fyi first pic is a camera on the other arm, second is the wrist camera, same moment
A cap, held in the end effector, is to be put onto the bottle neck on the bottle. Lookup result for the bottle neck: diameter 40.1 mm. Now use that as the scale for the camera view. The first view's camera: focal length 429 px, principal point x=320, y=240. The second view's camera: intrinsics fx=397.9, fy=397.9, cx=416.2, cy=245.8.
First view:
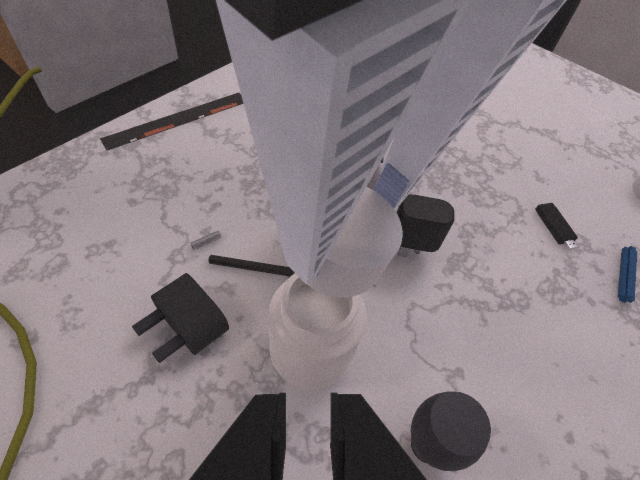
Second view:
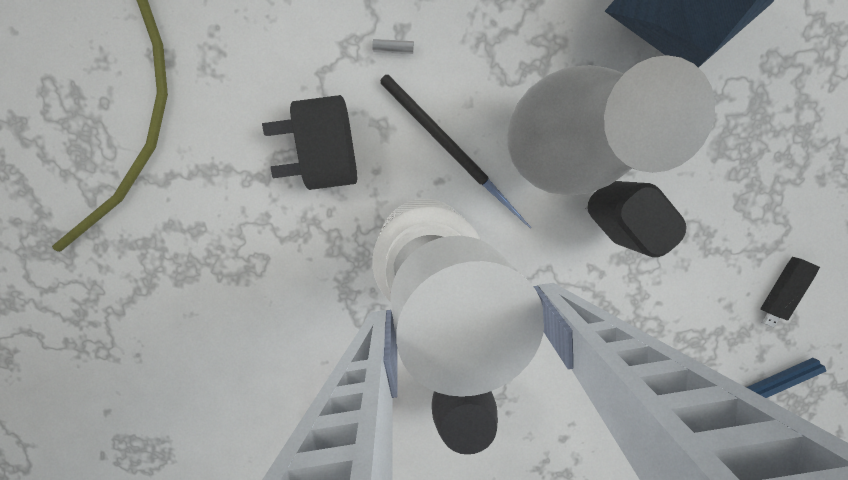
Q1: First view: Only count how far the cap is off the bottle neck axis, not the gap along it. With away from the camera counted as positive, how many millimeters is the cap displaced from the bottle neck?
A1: 4.8 mm

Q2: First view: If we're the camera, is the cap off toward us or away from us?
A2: away from us

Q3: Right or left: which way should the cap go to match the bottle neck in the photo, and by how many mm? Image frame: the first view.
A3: Left, 3.2 mm

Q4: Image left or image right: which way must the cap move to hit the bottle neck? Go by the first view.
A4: Image left

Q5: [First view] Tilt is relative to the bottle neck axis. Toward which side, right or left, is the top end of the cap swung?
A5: right

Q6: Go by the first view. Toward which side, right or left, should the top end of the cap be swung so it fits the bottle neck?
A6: left

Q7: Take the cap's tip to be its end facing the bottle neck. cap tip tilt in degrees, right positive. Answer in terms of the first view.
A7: -9
